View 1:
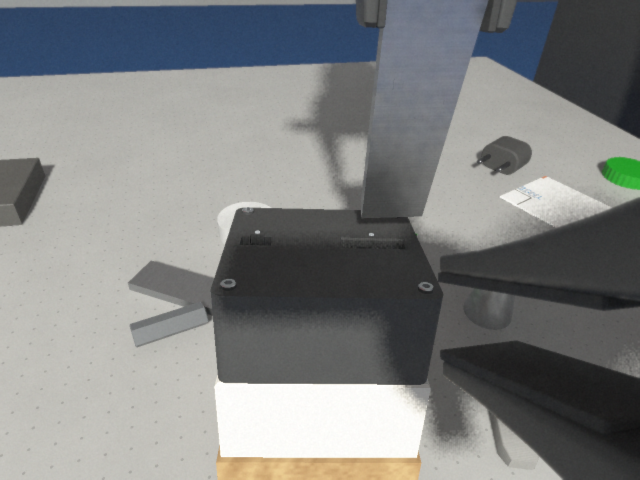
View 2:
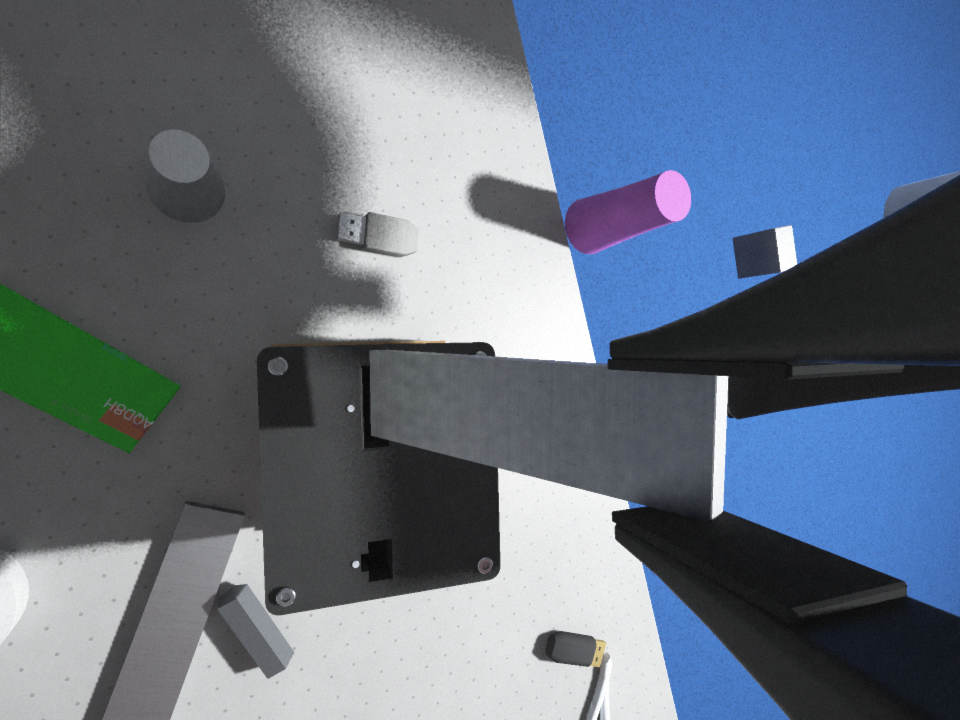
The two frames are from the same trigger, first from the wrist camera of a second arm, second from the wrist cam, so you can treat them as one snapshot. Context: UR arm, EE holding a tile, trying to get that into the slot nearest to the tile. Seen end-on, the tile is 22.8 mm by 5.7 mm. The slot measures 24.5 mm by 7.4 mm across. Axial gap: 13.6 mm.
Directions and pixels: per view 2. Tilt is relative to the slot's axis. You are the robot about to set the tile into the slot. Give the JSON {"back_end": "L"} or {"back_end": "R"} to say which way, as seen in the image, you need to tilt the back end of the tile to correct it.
{"back_end": "L"}
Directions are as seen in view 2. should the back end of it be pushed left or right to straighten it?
left
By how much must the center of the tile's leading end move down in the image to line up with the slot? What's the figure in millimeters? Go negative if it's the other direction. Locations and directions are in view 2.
5
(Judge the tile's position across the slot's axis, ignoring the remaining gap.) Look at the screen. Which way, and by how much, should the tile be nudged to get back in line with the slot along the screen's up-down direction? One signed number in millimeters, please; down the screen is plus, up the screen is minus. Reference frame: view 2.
+5 mm
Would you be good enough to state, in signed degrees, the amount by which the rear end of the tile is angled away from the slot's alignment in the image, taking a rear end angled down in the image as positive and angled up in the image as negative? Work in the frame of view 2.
+2.5°
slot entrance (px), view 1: x=373, y=243
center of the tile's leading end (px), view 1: x=390, y=211
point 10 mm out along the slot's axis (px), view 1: x=376, y=220
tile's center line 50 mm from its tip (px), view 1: x=411, y=110
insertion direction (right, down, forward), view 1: [-0.04, 0.89, 0.46]
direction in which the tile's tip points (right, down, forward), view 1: [0.01, 0.53, 0.85]
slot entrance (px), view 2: x=375, y=406
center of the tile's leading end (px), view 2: x=378, y=392
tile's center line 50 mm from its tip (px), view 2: x=526, y=415
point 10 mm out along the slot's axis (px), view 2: x=379, y=410
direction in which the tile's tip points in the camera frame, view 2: [-0.74, -0.05, 0.67]
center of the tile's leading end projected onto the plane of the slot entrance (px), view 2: x=373, y=388
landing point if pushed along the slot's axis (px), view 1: x=387, y=243
